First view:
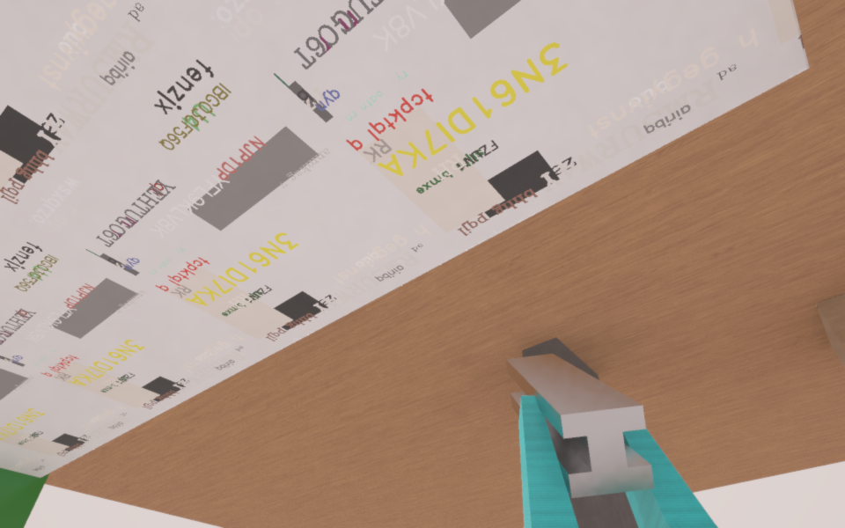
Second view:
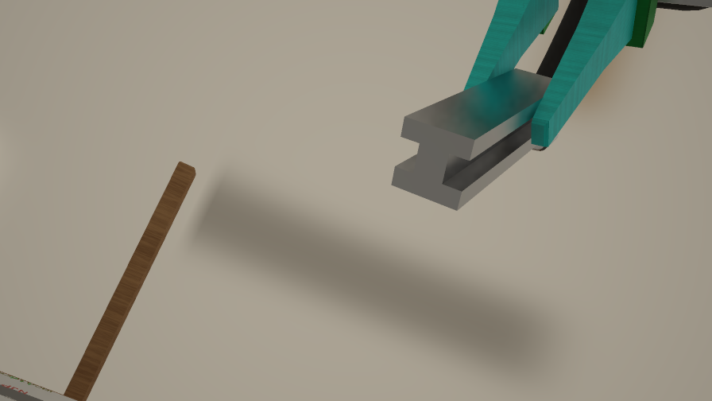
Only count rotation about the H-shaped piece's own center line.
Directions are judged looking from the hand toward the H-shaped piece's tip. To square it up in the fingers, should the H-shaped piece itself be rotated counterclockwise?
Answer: No
